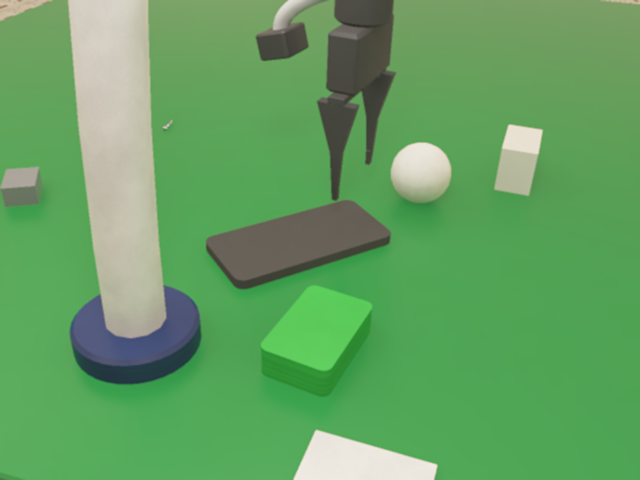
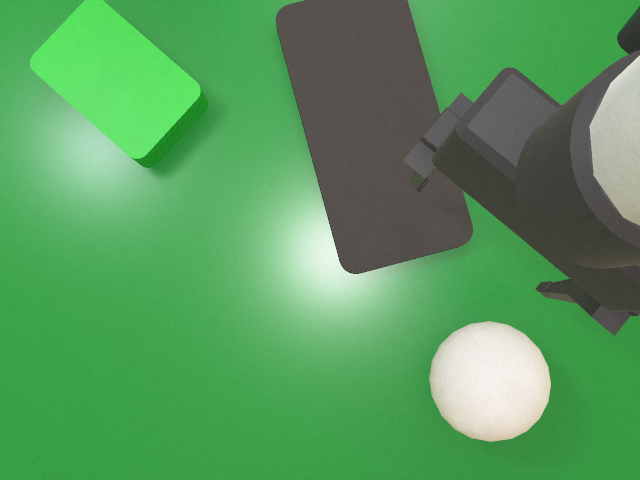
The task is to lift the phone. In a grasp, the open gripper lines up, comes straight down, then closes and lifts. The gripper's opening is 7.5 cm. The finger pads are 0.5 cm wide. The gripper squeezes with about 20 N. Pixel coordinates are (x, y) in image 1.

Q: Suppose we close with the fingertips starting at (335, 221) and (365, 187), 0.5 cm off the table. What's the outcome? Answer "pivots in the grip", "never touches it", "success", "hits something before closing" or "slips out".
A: hits something before closing
